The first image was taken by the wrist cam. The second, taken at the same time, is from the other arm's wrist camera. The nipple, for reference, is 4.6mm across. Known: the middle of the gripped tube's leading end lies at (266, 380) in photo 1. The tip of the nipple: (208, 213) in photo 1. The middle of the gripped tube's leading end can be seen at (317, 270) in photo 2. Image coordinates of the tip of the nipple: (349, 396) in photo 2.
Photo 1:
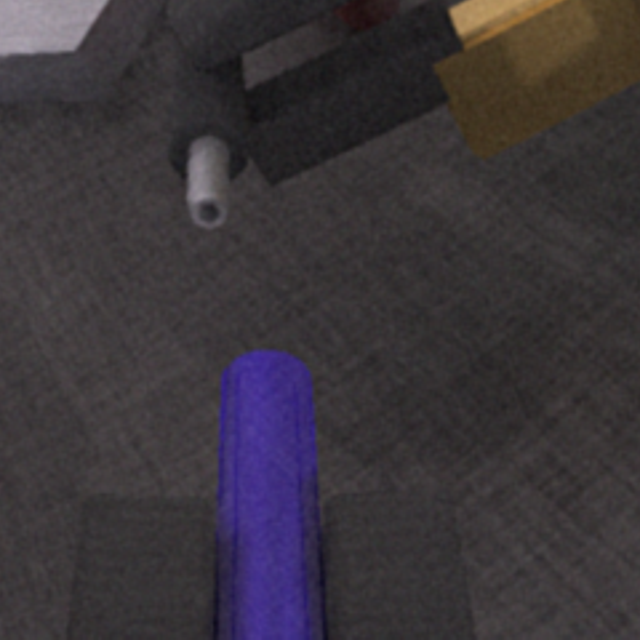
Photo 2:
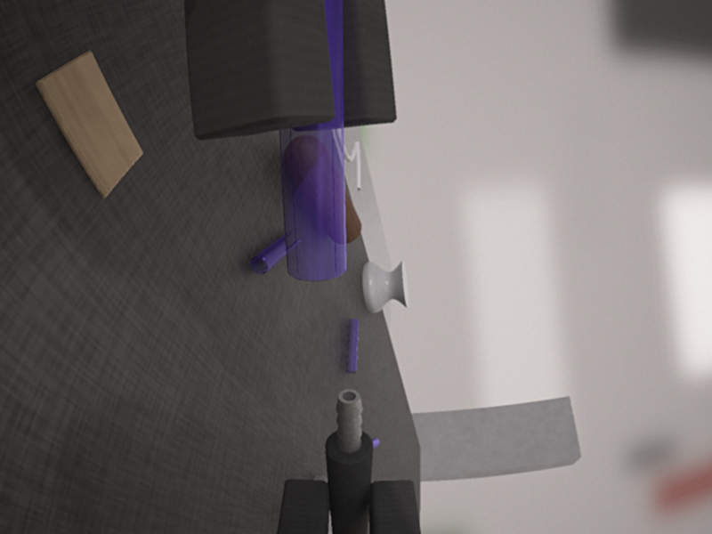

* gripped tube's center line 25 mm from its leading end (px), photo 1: (269, 614)
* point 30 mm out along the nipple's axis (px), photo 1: (210, 404)
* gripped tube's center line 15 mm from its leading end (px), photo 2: (312, 151)
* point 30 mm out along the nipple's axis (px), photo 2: (349, 222)
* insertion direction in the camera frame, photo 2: [-0.01, 0.91, 0.41]
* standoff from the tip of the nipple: 25 mm
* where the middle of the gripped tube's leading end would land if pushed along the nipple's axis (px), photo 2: (323, 408)
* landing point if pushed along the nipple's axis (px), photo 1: (254, 229)

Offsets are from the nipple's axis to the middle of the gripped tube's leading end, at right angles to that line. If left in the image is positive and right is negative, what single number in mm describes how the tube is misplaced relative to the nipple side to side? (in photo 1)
-5 mm

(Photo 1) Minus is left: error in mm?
5 mm

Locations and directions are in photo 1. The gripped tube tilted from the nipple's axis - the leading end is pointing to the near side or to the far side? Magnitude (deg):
near side, 3 degrees

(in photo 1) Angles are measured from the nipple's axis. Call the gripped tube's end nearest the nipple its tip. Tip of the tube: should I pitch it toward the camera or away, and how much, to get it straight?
Away, 3°

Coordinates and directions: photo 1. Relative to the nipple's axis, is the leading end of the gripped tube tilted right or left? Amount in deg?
right, 2 degrees

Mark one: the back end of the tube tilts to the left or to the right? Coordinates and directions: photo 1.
left

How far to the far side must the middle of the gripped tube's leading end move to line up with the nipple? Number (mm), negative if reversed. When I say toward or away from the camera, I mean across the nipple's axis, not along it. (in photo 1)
-2

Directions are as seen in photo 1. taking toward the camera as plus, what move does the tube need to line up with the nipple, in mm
+2 mm

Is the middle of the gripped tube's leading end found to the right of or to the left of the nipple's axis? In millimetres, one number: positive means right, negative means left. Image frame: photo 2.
-4

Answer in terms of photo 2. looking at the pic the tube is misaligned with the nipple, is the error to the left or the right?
to the left

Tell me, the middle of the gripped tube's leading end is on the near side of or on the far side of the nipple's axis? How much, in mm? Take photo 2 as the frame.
near side, 3 mm

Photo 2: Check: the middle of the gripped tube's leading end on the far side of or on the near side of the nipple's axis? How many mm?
near side, 3 mm
